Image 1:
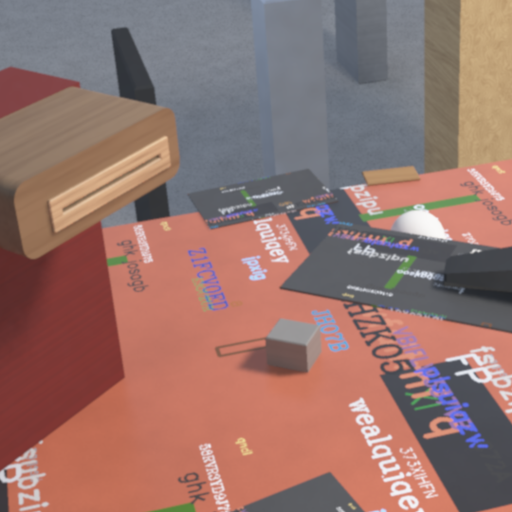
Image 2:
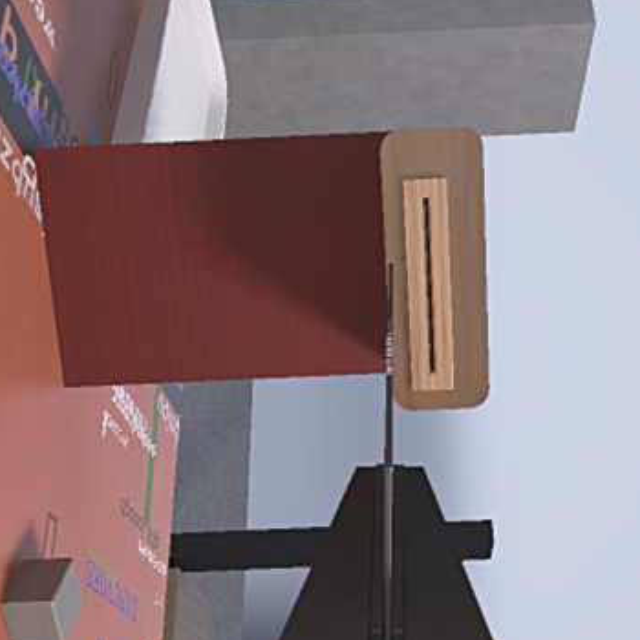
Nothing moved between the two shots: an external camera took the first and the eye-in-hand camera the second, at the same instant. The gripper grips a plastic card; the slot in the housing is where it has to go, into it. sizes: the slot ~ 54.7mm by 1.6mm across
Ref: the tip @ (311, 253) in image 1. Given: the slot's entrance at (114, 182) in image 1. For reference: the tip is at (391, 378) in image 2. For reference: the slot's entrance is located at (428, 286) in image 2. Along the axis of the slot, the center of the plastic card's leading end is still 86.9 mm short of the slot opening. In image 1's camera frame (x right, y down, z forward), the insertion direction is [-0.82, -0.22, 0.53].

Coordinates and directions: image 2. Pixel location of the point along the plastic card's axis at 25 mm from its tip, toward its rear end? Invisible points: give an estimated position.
(390, 431)
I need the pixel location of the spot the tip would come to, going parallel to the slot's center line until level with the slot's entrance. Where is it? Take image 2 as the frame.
(394, 311)
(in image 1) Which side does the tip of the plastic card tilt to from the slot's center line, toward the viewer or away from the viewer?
toward
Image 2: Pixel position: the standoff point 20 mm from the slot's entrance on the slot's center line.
(430, 297)
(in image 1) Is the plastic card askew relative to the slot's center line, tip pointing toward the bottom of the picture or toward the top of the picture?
down
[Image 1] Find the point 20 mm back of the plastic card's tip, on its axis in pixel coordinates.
(363, 262)
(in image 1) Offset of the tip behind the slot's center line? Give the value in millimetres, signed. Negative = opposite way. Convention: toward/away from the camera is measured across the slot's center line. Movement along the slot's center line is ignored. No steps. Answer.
+12
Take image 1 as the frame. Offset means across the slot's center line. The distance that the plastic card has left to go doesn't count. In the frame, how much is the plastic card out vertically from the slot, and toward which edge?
5 mm, toward the bottom edge
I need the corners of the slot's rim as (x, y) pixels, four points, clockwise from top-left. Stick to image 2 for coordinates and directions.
(422, 200), (427, 200), (434, 370), (429, 370)
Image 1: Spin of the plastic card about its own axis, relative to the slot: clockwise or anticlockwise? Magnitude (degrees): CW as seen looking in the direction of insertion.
2.8° clockwise
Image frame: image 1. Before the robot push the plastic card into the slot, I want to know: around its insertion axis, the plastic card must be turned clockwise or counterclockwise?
Counterclockwise
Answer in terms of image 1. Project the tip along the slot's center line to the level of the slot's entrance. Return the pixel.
(130, 200)
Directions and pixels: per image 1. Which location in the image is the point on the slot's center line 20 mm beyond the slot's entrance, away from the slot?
(152, 193)
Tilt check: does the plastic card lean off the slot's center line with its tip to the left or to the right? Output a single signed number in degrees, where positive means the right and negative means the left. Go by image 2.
-0.3
